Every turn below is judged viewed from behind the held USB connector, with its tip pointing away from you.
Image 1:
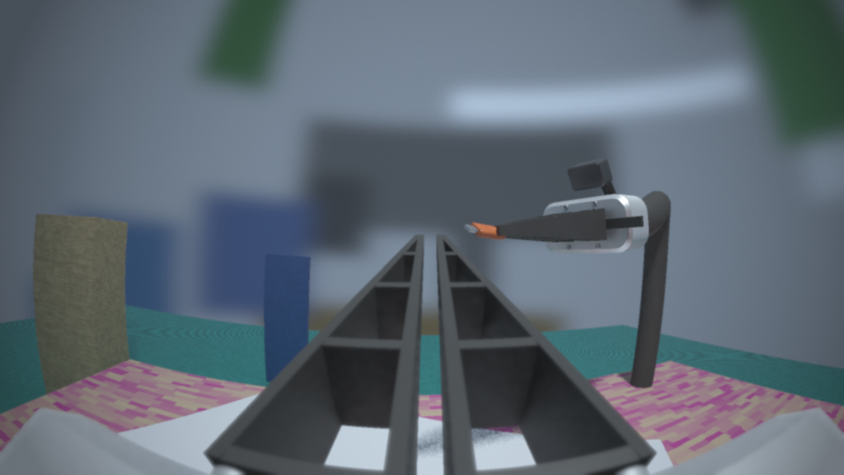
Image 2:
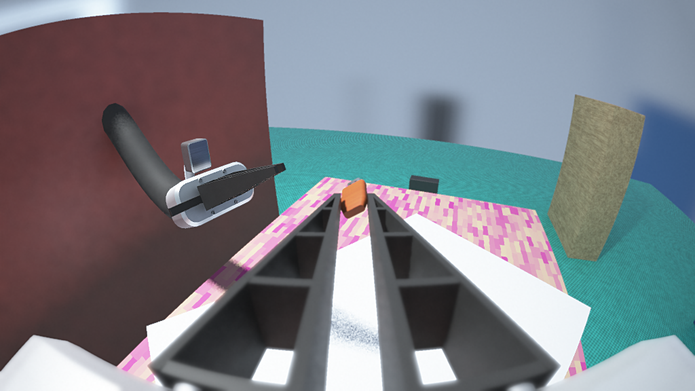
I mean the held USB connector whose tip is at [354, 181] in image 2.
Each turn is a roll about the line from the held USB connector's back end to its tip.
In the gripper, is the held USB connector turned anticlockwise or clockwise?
Anticlockwise
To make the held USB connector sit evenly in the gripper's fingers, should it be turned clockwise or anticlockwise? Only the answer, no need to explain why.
Clockwise
